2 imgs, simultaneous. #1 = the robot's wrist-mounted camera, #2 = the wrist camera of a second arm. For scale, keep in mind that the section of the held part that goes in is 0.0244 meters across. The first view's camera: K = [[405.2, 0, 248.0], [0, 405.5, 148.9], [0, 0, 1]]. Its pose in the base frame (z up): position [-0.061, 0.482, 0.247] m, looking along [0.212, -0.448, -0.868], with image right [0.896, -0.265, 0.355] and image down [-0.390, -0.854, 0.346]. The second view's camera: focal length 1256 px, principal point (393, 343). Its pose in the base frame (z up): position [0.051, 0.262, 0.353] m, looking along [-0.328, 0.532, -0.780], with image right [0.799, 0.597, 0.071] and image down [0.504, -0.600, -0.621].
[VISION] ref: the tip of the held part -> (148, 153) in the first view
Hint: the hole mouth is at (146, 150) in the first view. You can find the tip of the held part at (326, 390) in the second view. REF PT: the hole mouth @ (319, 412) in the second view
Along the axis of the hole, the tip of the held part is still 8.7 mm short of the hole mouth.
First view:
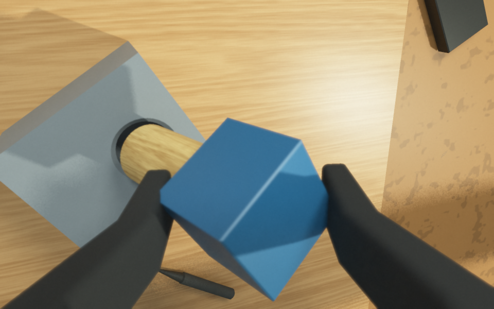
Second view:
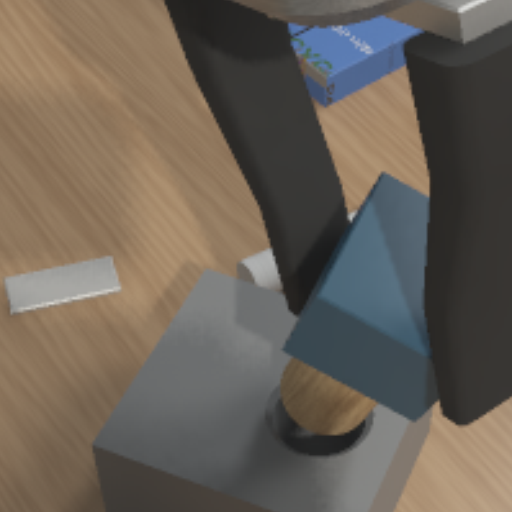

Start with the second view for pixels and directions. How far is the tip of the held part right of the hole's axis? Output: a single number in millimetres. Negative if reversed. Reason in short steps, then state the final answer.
Tip at (326, 390), hole at (319, 412)
Gap along the axis ≈ 8.7 mm
Pushed straight in, it lands at (325, 409)
Its miss has a component of 5.3 px right
Scale that way ≈ 3.8 px/mm
Offset = 5.3 / 3.8 = 1.4 mm
=> 1.4

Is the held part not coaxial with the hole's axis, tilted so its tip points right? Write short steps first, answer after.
Tip at (326, 390)
50 mm back along its center line: (384, 319)
If it were straight, that would be at (332, 261)
The difference has a component of 53.6 px right
At about 4.43 px/mm, that's 53.6 / 4.43 = 12.1 mm
Its rear end leans asin(12.1 / 50) = 14° that way, so its tip points left
=> no

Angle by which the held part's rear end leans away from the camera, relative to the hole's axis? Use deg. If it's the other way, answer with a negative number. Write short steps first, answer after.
Tip at (326, 390)
50 mm back along its center line: (384, 319)
If it were straight, that would be at (332, 261)
The difference has a component of 45.3 px towards the camera
At about 3.33 px/mm, that's 45.3 / 3.33 = 13.6 mm
Its rear end leans asin(13.6 / 50) = 16° that way, so its tip points away from the camera
=> -16

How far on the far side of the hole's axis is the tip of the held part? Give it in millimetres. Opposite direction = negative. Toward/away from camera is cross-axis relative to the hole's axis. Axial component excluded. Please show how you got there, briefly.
The second view: tip at (326, 390), hole at (319, 412)
The first view: tip at (148, 153), hole at (146, 150)
Let g be the gap along the axis, d the offset away from the second view's camera, and s the offset to the right in the second view
s ≈ 1.4 mm
In the second view it looks 5.9 mm out along the axis: 0.58 g + 0.82 d = 5.9
In the first view it looks 1.6 mm out along the axis: 0.37 g - 0.72 d - 0.58 s = 1.6
Solving: g = 8.6 mm, d = 1.1 mm
=> 1.1

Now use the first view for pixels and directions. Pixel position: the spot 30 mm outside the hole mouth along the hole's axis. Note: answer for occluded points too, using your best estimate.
(157, 179)

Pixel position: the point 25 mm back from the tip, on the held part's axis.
(182, 171)

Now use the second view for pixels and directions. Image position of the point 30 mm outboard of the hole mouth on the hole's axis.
(322, 342)

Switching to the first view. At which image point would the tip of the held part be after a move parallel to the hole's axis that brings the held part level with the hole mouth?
(145, 146)
